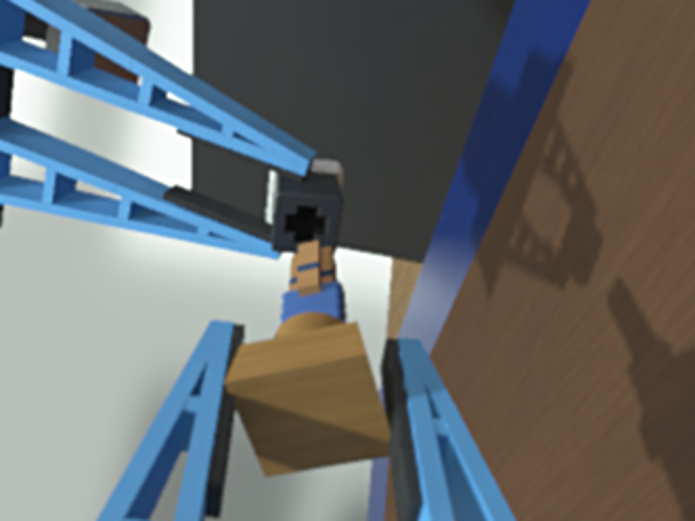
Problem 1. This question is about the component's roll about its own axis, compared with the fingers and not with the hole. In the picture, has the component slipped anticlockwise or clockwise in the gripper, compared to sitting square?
anticlockwise
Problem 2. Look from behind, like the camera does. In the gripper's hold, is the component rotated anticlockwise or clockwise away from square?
It's rotated anticlockwise by 21 degrees.
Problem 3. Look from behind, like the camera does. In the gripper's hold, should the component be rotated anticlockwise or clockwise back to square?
It should be rotated clockwise by 21 degrees.
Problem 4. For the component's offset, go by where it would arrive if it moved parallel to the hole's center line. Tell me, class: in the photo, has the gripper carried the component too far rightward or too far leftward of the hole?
It has carried it too far rightward.
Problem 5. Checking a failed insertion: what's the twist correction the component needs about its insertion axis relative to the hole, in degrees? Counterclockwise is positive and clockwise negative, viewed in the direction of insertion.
-21°
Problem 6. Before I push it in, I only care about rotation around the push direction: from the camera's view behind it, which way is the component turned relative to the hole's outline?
Counterclockwise
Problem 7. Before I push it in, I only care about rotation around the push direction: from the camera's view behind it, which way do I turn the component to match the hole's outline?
Clockwise
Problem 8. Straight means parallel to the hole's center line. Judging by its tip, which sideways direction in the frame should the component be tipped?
Left
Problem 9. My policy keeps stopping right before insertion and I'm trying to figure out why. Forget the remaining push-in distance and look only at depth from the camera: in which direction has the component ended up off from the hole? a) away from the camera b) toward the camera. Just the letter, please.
b
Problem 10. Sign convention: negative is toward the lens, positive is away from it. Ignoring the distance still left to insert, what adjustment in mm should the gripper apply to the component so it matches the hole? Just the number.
1.3
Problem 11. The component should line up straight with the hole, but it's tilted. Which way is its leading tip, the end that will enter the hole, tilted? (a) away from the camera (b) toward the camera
b
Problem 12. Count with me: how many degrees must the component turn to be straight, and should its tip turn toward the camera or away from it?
4 degrees, away from the camera.
